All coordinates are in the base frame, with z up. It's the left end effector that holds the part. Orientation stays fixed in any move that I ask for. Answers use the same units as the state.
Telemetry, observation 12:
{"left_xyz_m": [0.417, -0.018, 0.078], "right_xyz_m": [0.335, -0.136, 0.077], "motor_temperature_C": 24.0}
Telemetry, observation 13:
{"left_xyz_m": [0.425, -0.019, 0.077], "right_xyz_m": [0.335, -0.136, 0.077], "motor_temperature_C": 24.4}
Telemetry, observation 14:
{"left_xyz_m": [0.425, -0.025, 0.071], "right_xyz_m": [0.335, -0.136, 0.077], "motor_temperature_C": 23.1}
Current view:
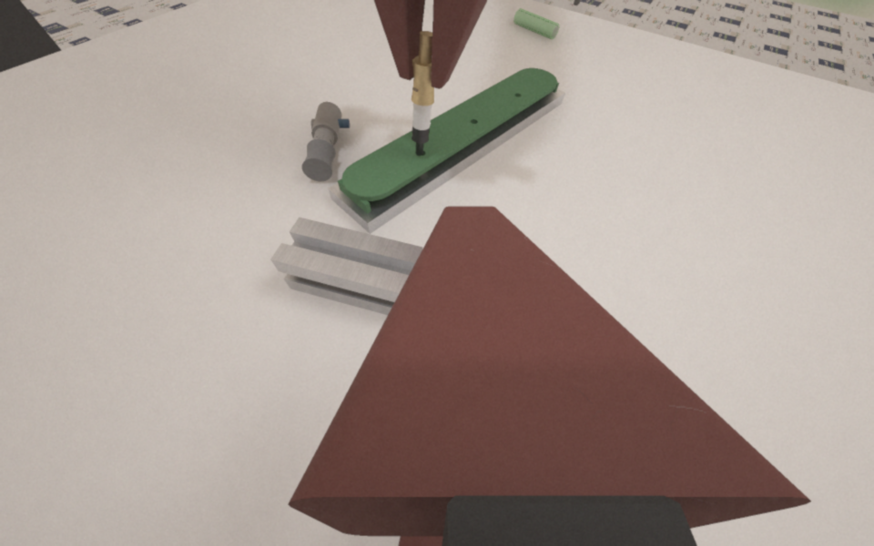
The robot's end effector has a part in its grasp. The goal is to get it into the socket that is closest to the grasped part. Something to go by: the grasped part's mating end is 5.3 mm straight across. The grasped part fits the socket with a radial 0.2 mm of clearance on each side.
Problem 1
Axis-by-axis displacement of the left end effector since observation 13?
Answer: [0.000, -0.006, -0.006]

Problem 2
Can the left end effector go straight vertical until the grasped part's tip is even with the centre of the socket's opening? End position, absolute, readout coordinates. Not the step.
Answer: [0.425, -0.025, 0.069]
